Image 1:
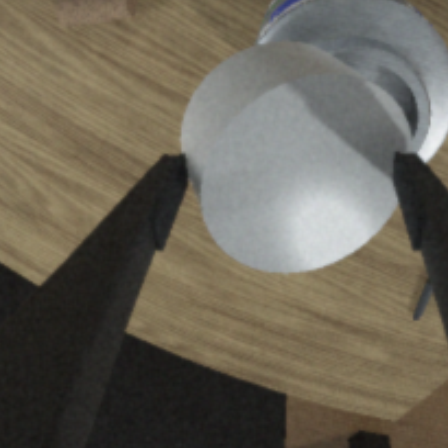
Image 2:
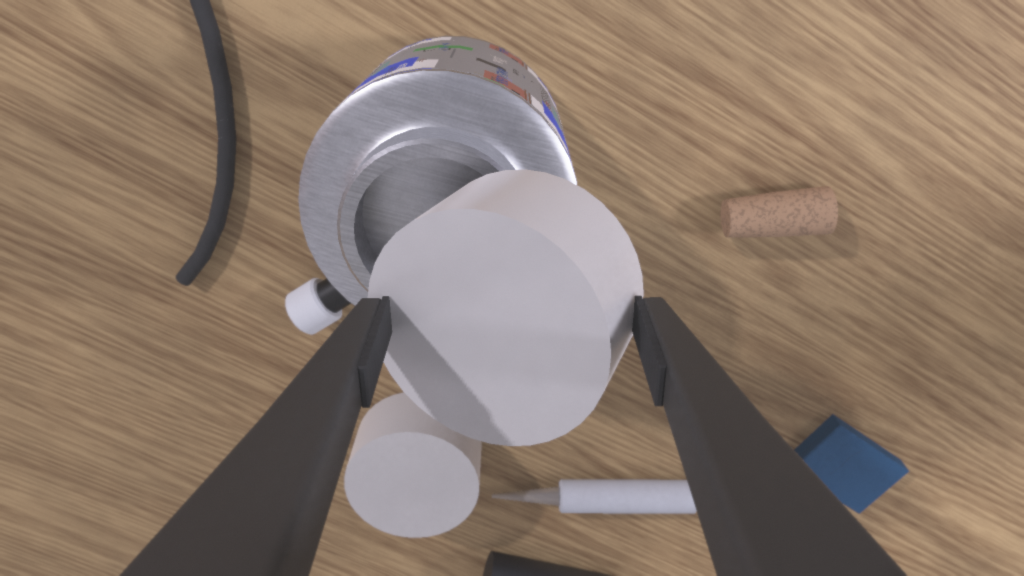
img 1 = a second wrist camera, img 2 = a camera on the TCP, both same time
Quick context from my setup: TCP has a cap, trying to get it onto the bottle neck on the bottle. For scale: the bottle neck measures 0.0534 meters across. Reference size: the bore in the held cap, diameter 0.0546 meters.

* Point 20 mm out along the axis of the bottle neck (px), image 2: [426, 265]
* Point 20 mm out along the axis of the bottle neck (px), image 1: [361, 150]
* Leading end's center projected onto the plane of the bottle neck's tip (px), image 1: [278, 109]
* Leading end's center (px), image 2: [530, 280]
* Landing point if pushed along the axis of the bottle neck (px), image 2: [529, 252]
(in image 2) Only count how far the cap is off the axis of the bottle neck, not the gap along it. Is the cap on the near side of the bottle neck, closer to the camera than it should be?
No
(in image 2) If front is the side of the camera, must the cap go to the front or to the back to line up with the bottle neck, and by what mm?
To the front, 2.3 mm.
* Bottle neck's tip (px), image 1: [355, 122]
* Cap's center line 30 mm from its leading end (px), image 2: [483, 334]
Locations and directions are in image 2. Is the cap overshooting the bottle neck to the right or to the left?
right
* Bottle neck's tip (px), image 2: [434, 235]
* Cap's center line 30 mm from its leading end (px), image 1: [314, 182]
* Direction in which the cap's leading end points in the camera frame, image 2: [0.36, -0.40, 0.84]
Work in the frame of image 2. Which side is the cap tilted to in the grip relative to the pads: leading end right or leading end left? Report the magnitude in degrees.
Right, 22 deg
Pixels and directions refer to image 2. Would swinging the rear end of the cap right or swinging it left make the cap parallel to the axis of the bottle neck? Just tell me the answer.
Right
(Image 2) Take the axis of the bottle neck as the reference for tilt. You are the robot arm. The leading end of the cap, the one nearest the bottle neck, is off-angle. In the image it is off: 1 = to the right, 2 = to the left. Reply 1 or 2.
1
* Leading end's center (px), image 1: [276, 133]
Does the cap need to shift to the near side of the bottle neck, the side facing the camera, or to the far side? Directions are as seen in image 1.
far
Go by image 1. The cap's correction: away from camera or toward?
Away from the camera.
